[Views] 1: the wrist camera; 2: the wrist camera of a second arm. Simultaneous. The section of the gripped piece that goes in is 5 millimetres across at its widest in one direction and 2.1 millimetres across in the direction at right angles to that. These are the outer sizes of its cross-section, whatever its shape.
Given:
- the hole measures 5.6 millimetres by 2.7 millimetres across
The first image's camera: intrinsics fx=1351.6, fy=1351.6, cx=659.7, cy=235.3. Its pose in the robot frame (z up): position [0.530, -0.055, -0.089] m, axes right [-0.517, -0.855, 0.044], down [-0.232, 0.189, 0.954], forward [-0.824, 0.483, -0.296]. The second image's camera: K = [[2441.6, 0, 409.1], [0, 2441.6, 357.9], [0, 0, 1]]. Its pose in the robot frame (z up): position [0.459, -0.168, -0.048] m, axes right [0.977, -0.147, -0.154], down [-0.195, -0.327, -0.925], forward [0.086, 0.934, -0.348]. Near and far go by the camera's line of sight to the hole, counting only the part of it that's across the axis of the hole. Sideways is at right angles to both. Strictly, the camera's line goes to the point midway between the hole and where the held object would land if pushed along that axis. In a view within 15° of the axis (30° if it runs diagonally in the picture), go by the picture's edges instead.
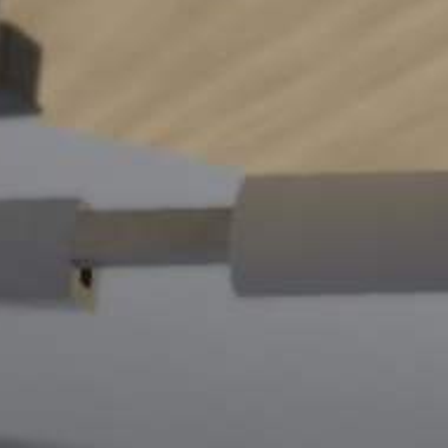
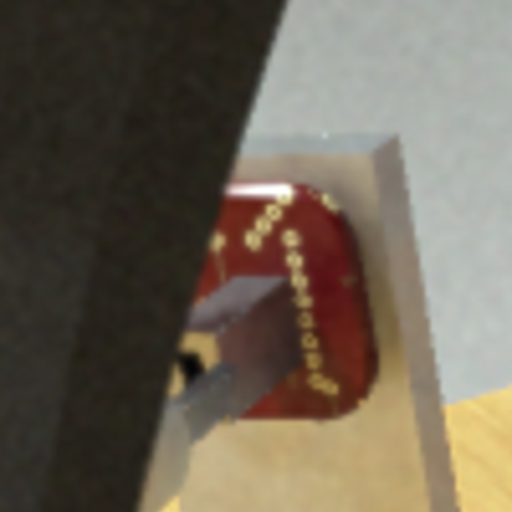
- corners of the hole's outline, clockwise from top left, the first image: [84, 220], [95, 230], [90, 291], [79, 283]
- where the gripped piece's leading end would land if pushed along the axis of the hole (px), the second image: [227, 385]
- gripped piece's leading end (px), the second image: [225, 386]
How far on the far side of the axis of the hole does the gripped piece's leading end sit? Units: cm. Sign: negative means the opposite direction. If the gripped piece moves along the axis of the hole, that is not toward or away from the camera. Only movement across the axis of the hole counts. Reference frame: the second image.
-0.26
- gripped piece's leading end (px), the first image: [76, 239]
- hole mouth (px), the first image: [87, 256]
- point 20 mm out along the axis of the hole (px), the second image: [80, 470]
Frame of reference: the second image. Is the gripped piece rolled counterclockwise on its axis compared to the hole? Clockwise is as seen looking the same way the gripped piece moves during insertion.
no
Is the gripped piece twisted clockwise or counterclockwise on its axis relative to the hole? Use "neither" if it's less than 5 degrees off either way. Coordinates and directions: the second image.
clockwise
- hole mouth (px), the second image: [194, 379]
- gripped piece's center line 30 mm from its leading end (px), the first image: [429, 230]
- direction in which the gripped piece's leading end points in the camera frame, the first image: [-1.00, 0.02, -0.01]
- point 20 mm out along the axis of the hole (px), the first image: [318, 249]
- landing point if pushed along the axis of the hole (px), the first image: [73, 239]
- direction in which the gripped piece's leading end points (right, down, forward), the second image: [0.39, -0.36, 0.85]
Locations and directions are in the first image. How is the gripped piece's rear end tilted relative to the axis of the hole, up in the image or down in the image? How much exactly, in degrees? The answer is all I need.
0 degrees
